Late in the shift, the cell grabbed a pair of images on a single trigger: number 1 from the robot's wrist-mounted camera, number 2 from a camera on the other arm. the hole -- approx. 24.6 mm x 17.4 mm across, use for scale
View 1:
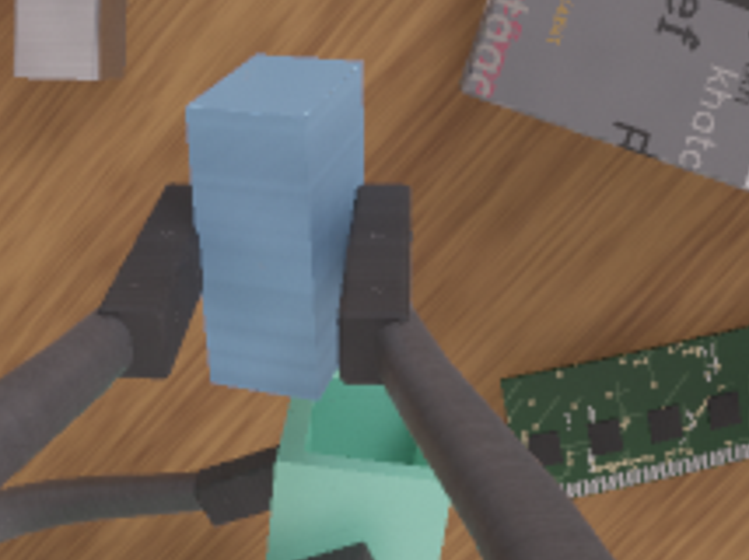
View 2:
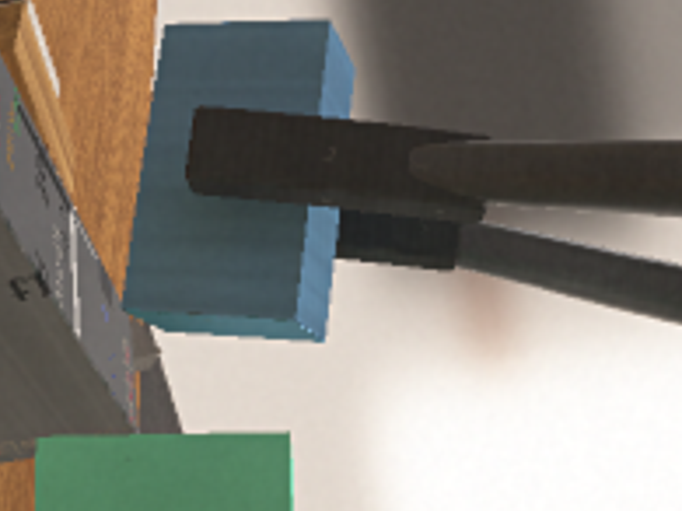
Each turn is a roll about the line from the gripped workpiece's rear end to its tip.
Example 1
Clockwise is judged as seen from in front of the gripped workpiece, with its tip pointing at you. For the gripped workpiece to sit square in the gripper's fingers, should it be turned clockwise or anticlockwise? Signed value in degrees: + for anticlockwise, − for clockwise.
-14
